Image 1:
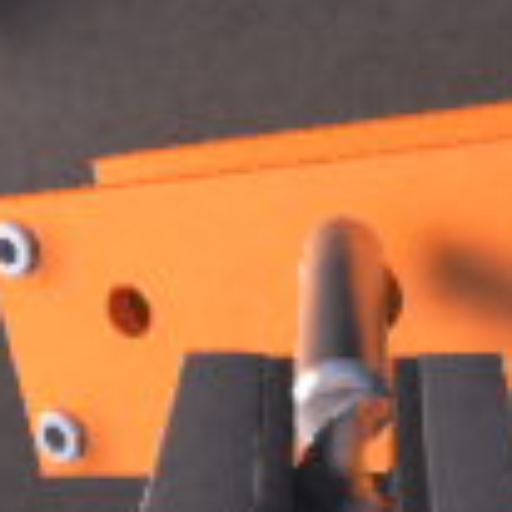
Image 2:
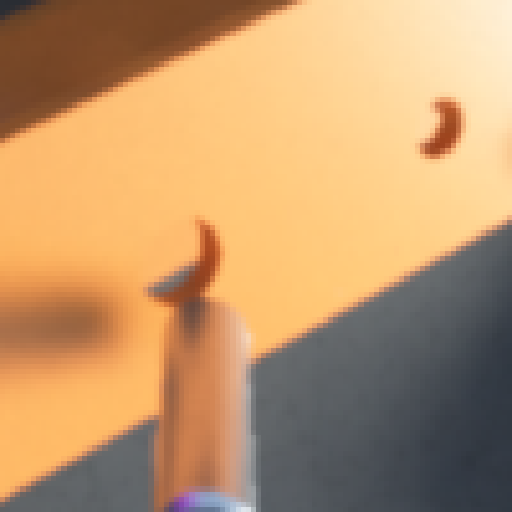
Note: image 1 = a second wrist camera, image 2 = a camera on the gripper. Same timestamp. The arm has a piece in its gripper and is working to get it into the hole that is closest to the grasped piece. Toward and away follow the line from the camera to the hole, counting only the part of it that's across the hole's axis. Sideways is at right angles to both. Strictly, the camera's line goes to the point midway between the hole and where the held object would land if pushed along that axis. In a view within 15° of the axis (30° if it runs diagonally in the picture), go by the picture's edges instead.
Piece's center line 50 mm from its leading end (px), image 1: (342, 456)
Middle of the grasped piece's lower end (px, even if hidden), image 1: (343, 252)
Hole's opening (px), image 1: (364, 294)
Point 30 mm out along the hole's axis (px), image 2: (362, 374)
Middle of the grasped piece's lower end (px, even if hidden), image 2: (204, 333)

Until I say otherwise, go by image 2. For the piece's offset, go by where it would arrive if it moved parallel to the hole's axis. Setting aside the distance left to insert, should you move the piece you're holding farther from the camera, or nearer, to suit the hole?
Nearer

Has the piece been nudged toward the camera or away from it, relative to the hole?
Away from it
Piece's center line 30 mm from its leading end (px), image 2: (204, 478)

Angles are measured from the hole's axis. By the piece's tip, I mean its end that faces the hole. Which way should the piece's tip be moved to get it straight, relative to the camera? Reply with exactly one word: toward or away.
toward

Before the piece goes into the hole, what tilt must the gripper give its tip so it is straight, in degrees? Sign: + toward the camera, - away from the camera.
+26°
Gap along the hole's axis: 4.4 mm

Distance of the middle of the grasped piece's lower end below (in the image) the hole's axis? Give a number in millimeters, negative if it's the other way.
4.6

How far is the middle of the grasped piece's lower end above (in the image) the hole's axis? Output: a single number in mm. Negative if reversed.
-4.6

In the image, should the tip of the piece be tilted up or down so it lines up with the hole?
down

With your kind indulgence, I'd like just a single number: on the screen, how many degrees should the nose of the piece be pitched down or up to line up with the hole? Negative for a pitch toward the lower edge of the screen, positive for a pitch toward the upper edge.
-19°
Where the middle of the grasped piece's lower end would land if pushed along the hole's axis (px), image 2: (181, 317)
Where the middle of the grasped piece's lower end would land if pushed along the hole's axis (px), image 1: (365, 241)
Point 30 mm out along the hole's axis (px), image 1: (197, 385)
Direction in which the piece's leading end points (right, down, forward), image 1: [0.00, -0.35, 0.94]
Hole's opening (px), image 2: (181, 262)
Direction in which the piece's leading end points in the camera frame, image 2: [0.00, -0.42, 0.91]

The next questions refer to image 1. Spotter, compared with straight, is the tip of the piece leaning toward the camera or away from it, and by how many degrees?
Away from the camera, 27°

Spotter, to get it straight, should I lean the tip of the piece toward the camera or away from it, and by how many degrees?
Toward the camera, 27°
